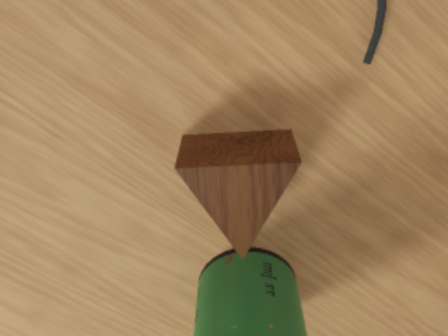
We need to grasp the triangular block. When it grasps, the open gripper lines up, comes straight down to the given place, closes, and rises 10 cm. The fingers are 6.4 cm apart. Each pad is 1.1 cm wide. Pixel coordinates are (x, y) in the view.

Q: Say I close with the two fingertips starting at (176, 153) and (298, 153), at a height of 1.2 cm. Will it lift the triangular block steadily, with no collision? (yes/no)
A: yes
